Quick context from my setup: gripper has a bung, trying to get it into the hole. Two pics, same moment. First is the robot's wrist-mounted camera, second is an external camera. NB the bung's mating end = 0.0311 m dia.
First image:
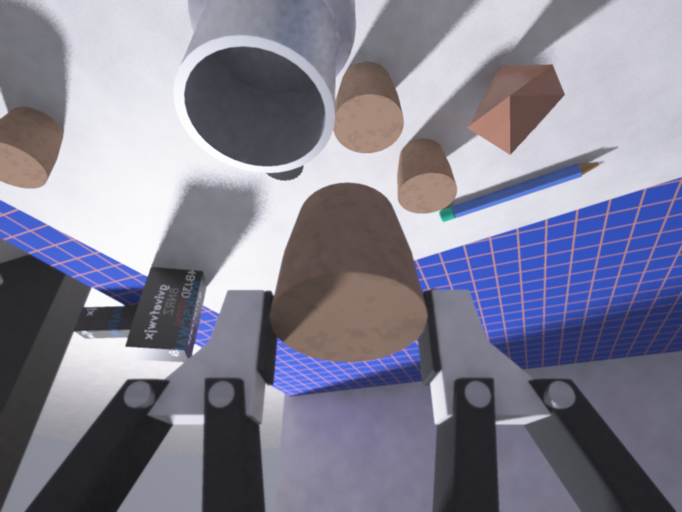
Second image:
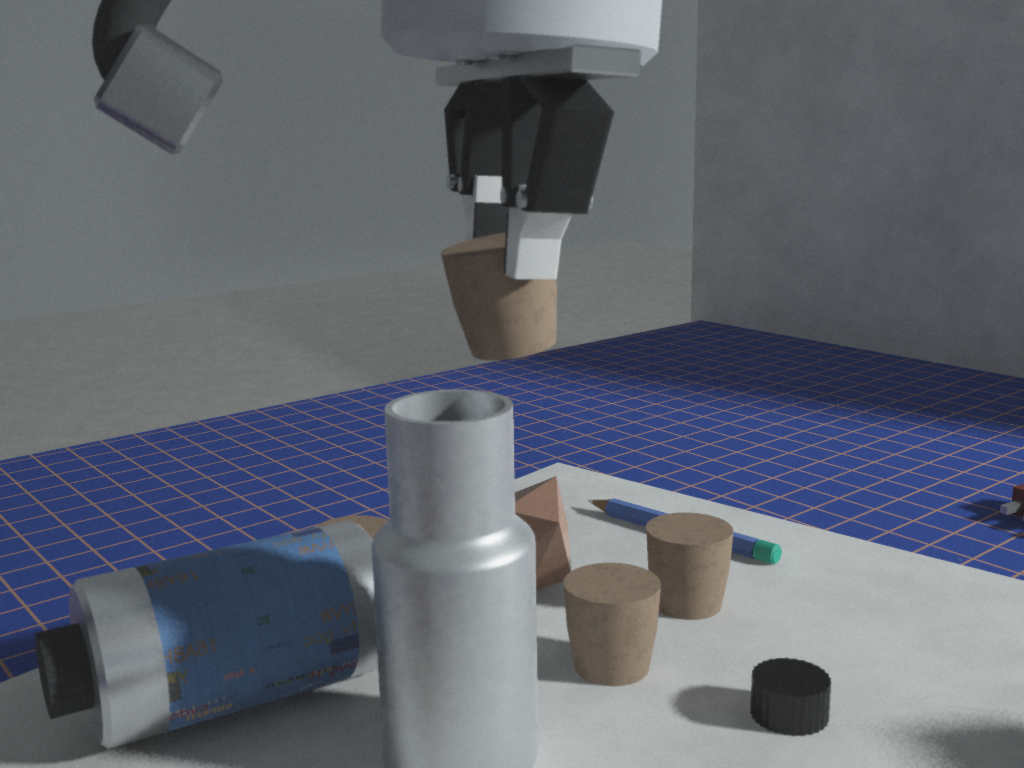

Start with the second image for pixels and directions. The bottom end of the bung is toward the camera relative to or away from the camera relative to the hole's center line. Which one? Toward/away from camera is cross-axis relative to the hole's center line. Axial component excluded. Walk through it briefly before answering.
The second image: leading end at (513, 347), hole at (448, 405)
The first image: leading end at (347, 221), hole at (256, 115)
Let g be the gap along the axis, d the offset away from the second image's camera, and s the offset to the right in the second image
s ≈ 19.2 mm
In the second image it looks 16.9 mm out along the axis: 0.96 g + 0.27 d - 0.01 s = 16.9
In the first image it looks 27.9 mm across the axis (right is positive): 1.0 d + 0.06 s = 27.9
Solving: g = 10.3 mm, d = 26.7 mm
=> Away
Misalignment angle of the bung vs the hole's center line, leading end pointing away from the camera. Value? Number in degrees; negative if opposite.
2
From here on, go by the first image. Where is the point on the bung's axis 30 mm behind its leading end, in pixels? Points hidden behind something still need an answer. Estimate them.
(348, 316)
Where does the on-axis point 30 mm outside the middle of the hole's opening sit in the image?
(236, 216)
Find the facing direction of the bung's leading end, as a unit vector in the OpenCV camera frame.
[0.00, -0.72, 0.69]
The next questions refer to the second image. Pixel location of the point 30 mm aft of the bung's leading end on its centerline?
(497, 249)
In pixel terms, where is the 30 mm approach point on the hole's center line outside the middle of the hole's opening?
(445, 299)
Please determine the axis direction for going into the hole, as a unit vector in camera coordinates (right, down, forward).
[0.02, 0.97, 0.25]
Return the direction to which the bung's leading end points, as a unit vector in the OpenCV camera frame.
[0.16, 0.94, 0.29]
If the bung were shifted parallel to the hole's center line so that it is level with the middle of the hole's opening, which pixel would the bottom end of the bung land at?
(514, 380)
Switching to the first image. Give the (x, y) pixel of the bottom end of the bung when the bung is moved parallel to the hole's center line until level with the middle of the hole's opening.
(346, 193)
